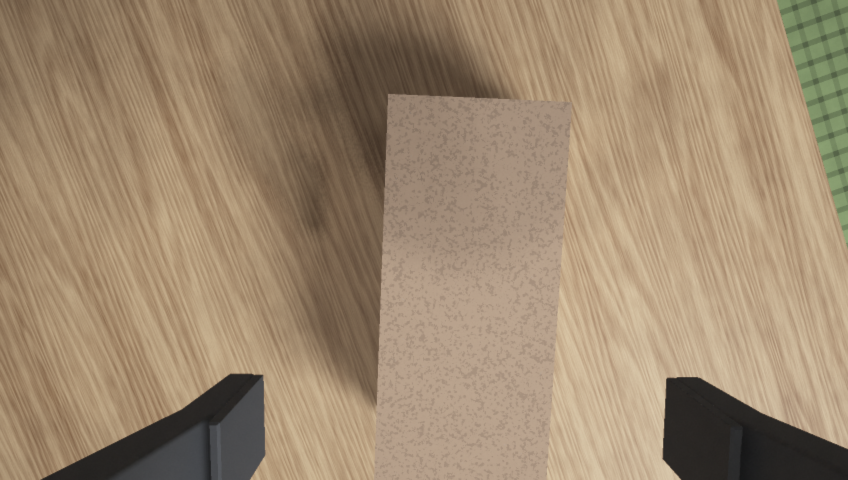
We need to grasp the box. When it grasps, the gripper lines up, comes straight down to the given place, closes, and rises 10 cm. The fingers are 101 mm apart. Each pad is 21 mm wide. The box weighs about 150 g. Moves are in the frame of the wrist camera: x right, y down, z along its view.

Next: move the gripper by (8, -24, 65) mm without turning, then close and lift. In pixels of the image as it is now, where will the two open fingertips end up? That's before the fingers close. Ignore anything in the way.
(339, 293) and (603, 295)

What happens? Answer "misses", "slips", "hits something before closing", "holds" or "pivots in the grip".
misses

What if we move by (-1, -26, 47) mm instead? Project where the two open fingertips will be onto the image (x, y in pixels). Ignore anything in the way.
(305, 294) and (595, 296)

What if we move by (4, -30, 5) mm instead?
(287, 292) and (671, 295)

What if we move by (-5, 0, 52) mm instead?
(297, 364) and (580, 366)
